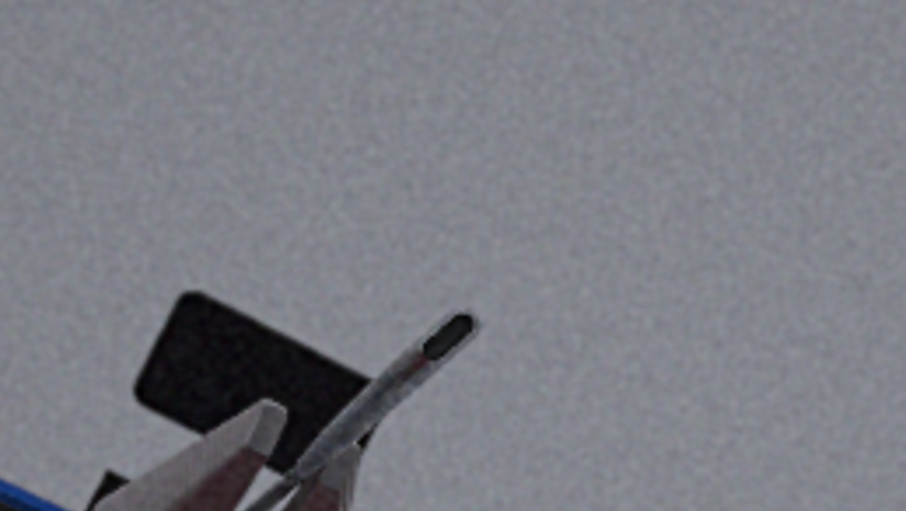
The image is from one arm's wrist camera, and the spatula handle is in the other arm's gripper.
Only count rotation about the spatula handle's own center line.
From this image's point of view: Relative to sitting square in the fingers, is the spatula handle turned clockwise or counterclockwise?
clockwise
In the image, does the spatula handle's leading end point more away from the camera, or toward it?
toward
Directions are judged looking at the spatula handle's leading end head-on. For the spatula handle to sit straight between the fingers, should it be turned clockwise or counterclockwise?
counterclockwise
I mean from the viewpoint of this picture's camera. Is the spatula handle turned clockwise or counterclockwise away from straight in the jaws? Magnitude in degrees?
clockwise, 22.6°
